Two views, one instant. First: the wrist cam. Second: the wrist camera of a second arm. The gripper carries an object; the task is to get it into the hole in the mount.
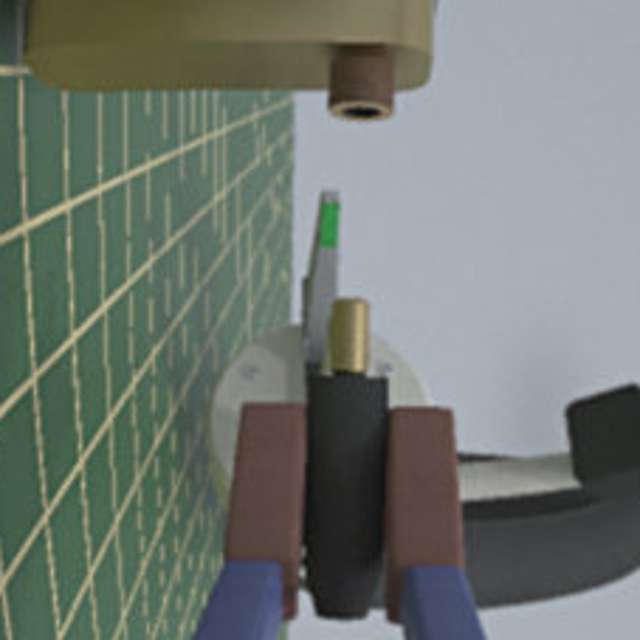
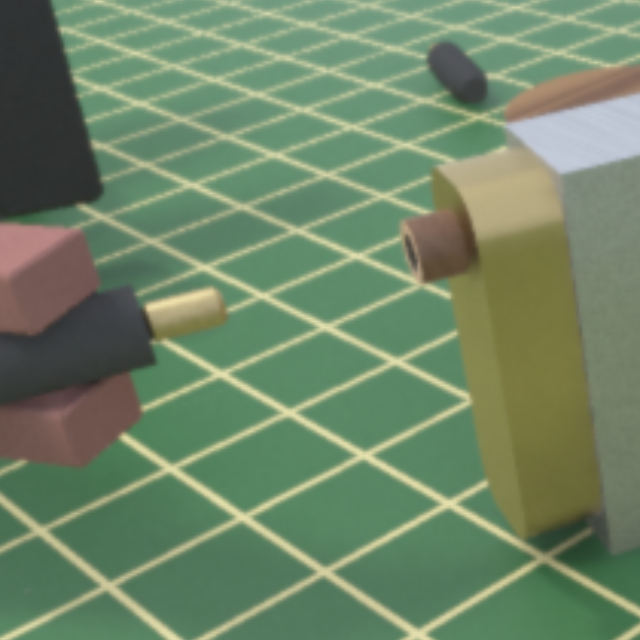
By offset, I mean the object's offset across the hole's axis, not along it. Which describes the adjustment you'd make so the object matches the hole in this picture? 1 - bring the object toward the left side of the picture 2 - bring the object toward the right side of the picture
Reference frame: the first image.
2
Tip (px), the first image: [350, 298]
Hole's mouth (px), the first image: [361, 112]
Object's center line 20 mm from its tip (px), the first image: [346, 441]
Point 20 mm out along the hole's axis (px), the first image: [357, 246]
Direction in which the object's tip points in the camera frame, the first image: [0.03, -1.00, -0.04]
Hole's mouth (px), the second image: [411, 252]
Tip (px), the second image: [223, 304]
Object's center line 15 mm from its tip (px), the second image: [115, 332]
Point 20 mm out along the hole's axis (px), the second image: [276, 287]
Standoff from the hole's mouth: 28 mm
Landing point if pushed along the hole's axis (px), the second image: [411, 256]
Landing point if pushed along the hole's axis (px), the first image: [355, 111]
